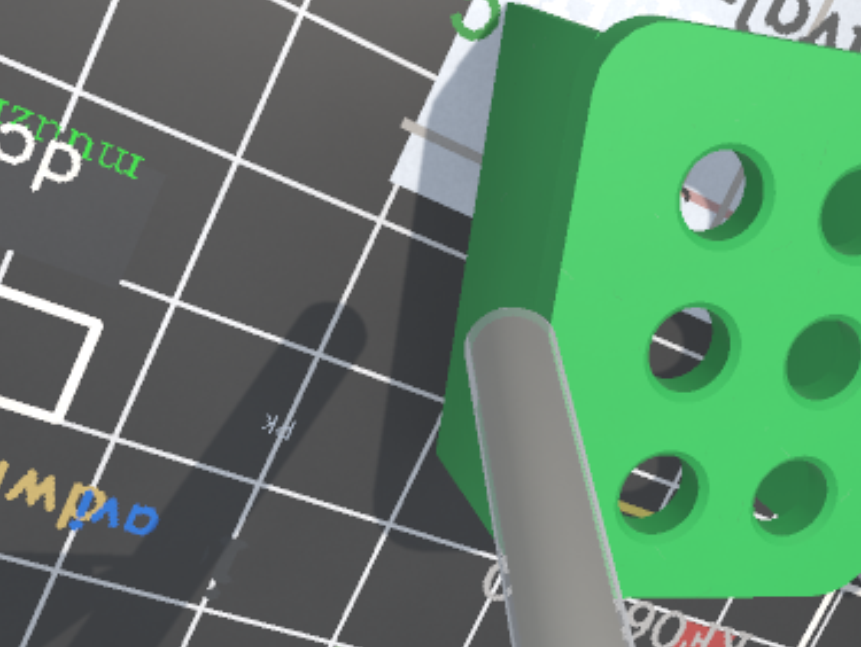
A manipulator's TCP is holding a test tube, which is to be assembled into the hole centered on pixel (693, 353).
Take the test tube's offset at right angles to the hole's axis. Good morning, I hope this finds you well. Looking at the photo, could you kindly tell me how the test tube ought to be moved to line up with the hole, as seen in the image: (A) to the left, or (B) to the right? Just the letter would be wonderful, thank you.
B
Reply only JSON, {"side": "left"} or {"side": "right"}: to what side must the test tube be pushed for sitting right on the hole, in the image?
{"side": "right"}
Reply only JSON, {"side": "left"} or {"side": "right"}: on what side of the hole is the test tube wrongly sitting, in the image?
{"side": "left"}
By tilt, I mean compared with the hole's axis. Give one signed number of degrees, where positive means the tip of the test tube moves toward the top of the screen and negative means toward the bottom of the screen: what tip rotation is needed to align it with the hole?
-15
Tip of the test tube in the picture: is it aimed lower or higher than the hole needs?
higher
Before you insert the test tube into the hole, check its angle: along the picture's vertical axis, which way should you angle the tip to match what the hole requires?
Down
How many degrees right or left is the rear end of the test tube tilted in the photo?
11° left.
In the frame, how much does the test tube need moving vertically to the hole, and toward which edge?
8.2 mm, toward the bottom edge
